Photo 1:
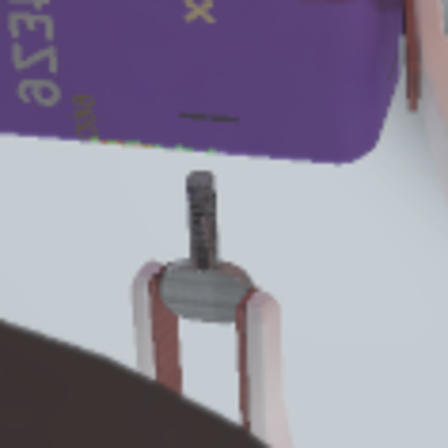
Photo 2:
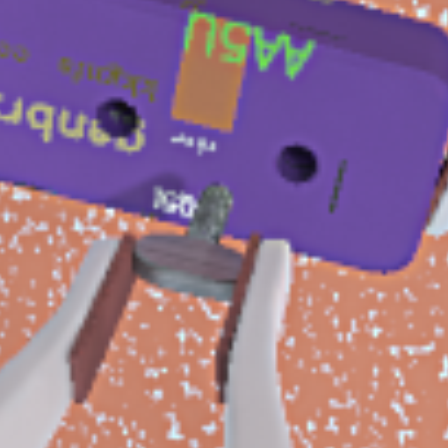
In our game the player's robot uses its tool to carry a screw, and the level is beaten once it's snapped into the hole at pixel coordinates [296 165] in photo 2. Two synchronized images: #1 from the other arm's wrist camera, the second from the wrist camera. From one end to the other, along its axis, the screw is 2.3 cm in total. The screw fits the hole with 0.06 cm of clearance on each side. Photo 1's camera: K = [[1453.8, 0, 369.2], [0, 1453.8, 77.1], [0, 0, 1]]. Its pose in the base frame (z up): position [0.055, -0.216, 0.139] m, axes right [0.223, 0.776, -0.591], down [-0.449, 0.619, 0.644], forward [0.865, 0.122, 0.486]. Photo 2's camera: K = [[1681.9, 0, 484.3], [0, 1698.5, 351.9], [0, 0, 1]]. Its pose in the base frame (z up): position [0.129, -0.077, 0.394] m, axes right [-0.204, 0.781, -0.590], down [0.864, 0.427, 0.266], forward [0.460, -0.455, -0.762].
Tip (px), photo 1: (200, 177)
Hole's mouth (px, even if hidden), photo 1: (254, 98)
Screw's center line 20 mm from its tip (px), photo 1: (207, 299)
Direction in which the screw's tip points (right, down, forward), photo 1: [0.00, -0.89, -0.46]
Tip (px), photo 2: (216, 198)
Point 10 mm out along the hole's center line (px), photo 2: (288, 196)
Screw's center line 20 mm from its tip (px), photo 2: (191, 270)
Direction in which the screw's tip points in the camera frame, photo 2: [0.00, -0.47, 0.88]
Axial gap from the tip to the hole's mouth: 13.3 mm
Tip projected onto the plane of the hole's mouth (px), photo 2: (231, 157)
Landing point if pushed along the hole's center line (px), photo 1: (195, 89)

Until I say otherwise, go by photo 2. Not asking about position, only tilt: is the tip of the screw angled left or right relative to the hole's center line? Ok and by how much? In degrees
0°

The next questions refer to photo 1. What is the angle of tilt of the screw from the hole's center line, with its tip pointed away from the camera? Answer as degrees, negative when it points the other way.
0
